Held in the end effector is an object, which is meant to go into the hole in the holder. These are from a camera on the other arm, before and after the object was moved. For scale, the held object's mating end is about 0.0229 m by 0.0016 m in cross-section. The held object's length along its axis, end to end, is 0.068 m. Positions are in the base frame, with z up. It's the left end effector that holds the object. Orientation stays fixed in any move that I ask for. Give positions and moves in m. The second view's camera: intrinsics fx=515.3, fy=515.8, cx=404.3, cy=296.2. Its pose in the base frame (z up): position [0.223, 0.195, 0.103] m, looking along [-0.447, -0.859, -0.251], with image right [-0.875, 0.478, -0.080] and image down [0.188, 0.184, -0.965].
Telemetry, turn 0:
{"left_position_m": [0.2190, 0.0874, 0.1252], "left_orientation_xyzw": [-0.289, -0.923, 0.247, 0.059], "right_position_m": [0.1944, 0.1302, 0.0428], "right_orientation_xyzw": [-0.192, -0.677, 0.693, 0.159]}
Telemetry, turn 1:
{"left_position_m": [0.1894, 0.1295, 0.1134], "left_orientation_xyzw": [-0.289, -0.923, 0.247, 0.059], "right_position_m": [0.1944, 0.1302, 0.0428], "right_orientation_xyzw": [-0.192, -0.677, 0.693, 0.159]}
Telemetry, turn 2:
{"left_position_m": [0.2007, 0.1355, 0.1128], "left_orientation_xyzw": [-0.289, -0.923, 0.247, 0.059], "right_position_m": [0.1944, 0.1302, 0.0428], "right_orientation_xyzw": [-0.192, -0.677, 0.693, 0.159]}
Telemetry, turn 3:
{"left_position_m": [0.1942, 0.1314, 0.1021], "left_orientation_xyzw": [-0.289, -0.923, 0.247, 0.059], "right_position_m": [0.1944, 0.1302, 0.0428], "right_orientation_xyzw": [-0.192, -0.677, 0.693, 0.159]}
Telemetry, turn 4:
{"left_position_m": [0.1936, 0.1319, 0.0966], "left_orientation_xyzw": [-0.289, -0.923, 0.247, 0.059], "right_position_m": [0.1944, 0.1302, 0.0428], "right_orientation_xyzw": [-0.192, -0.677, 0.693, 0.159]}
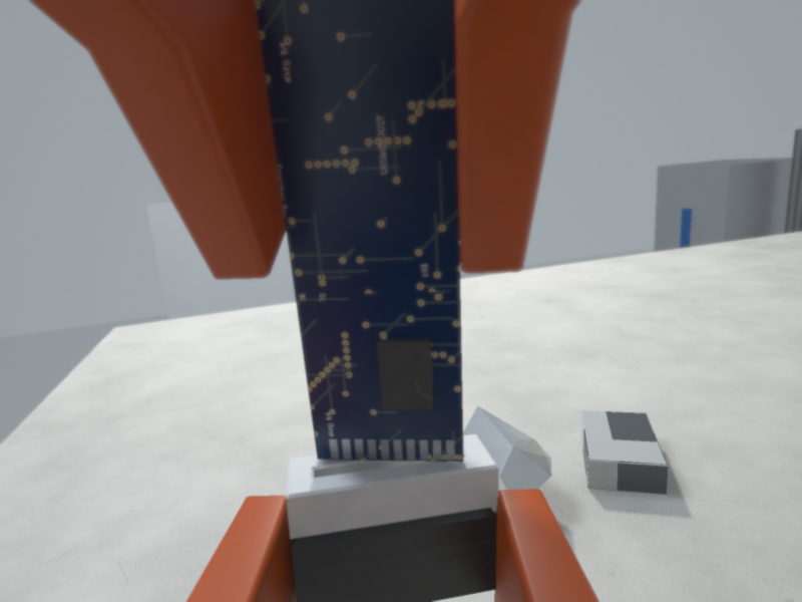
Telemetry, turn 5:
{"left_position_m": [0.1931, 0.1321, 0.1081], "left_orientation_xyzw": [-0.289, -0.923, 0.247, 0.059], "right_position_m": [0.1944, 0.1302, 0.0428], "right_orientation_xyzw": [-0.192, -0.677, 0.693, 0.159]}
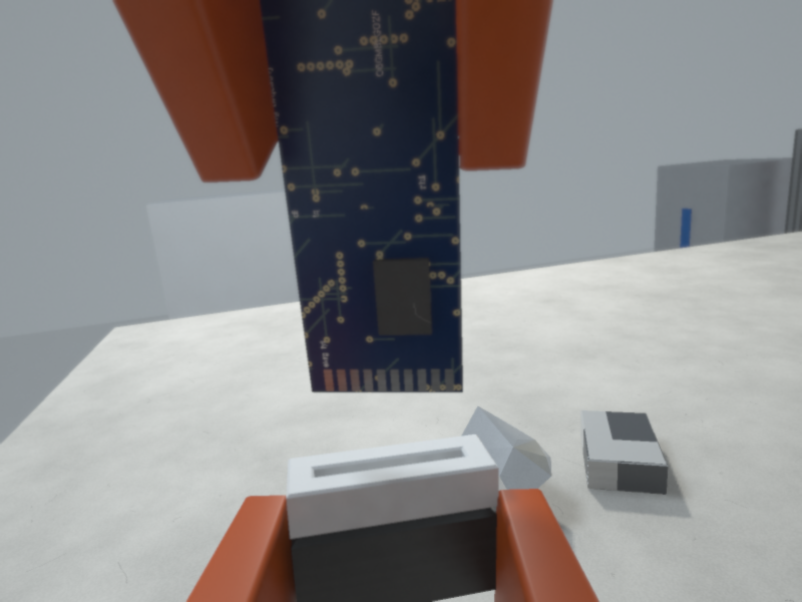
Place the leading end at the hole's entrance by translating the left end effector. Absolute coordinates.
[0.1938, 0.1323, 0.0964]
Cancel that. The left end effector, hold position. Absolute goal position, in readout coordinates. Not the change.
[0.1931, 0.1321, 0.1081]
